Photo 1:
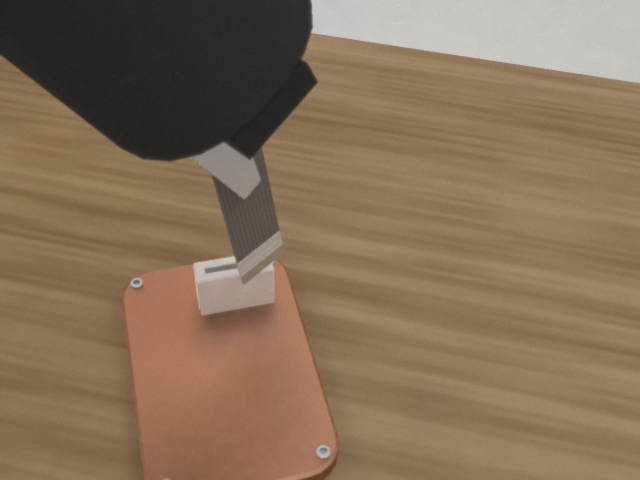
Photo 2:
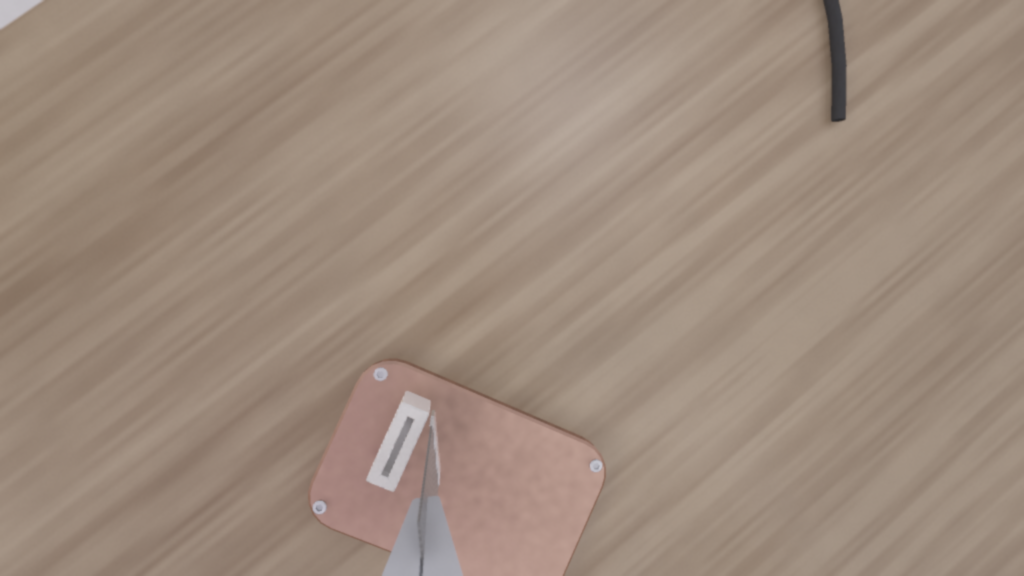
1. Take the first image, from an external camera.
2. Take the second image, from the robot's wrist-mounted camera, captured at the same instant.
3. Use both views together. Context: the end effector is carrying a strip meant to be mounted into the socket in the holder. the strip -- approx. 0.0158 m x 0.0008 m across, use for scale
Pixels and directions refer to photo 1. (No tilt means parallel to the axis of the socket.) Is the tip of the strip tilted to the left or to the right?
The tip is tilted to the right.
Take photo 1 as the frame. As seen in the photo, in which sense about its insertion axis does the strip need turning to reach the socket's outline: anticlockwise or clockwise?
clockwise
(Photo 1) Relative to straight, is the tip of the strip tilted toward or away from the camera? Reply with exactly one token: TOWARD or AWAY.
AWAY
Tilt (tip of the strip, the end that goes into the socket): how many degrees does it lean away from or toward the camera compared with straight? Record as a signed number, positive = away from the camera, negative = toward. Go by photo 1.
3.5°
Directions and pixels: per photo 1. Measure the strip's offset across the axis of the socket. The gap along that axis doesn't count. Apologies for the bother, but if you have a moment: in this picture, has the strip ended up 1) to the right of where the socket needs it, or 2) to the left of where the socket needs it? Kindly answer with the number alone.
1
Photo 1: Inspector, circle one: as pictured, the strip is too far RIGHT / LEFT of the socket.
Right
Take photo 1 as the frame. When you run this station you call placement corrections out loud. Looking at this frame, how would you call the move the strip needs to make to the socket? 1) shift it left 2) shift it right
1
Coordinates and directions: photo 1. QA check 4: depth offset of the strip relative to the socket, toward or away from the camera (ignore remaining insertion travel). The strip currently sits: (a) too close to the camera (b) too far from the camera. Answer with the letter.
a
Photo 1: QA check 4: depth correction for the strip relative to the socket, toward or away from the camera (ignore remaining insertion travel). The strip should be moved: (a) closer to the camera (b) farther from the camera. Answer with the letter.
b
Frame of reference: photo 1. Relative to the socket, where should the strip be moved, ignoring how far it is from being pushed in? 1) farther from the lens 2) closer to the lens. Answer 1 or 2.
1
